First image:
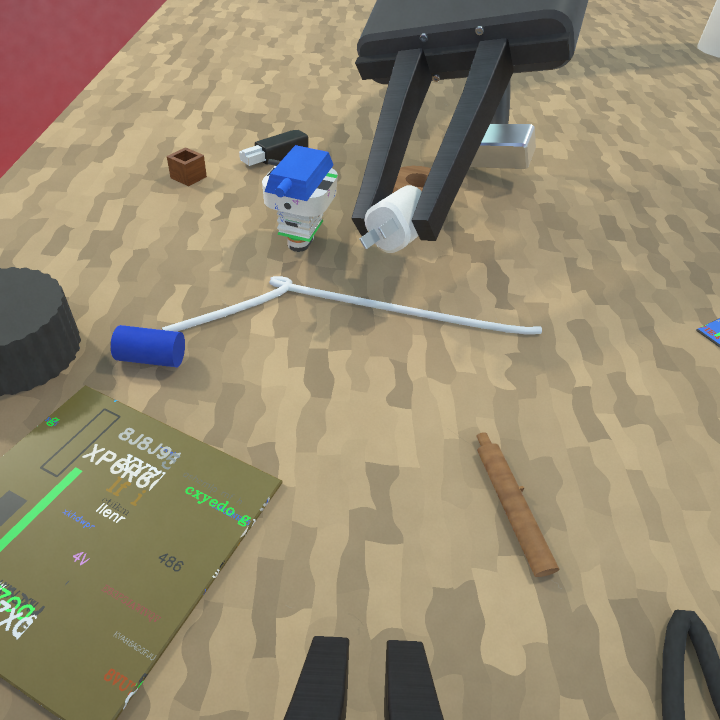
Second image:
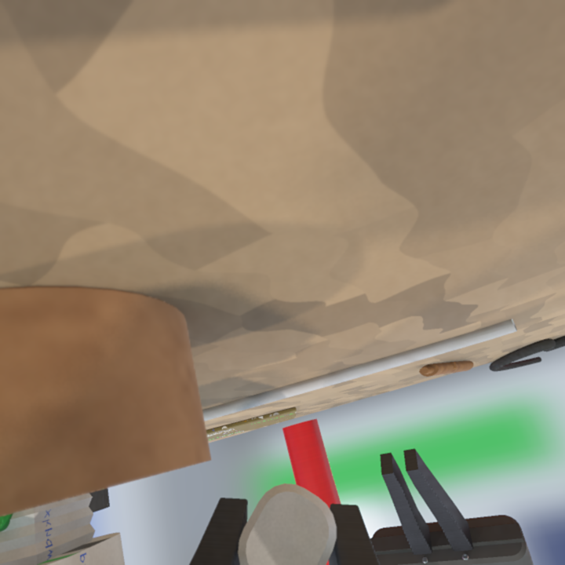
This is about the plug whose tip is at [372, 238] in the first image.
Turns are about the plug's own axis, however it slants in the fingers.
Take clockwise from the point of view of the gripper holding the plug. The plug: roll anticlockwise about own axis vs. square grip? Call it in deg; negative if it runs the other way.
-28
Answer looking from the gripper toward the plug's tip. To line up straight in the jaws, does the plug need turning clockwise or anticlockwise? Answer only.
anticlockwise
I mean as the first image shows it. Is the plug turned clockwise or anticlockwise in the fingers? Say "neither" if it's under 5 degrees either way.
anticlockwise
